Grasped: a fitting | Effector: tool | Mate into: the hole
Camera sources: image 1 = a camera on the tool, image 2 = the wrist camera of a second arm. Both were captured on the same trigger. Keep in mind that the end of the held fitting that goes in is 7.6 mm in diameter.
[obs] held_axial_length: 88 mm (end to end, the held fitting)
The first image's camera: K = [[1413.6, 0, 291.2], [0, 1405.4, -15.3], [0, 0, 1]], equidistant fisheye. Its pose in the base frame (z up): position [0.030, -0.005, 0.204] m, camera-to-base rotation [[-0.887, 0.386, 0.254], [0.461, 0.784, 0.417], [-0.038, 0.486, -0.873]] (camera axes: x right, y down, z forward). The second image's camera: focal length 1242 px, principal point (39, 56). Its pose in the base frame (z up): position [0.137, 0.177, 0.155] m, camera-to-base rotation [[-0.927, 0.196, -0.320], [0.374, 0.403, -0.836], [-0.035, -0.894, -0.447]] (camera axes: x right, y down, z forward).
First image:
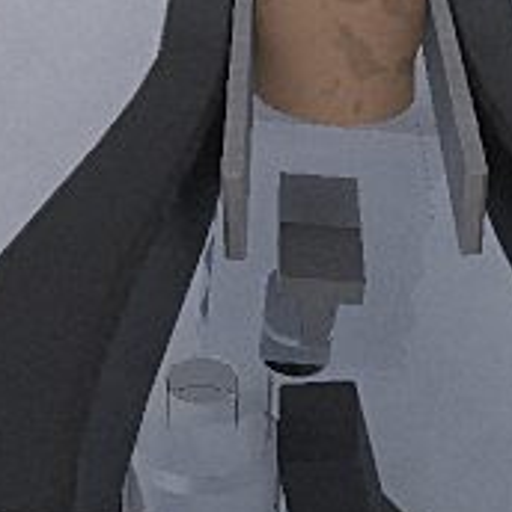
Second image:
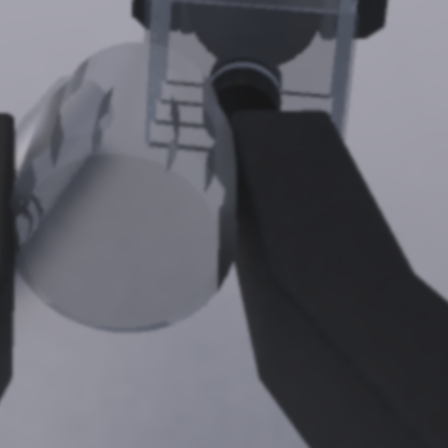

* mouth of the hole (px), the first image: (202, 379)
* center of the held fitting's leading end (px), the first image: (294, 355)
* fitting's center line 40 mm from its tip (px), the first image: (339, 18)
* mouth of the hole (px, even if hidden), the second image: (139, 116)
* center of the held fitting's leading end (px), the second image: (240, 118)
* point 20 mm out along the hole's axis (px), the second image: (151, 41)
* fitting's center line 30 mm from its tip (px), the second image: (253, 16)
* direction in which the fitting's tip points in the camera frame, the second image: [-0.20, 0.36, -0.91]
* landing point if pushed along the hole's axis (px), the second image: (241, 132)
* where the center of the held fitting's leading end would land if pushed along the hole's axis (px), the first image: (292, 377)

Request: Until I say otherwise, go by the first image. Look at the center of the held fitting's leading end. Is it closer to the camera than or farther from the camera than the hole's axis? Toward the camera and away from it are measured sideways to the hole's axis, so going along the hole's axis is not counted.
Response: farther

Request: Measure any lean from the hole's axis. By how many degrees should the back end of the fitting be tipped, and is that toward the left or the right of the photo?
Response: 3°, toward the left.

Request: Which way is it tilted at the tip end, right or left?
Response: left

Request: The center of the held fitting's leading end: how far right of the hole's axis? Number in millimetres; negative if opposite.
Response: +10

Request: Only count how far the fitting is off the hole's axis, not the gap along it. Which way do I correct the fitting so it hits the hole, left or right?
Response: left

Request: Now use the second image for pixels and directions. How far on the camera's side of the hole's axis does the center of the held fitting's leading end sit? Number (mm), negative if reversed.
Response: -1

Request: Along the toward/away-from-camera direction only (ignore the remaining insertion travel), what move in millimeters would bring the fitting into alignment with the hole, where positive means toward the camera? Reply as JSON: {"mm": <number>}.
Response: {"mm": 1}
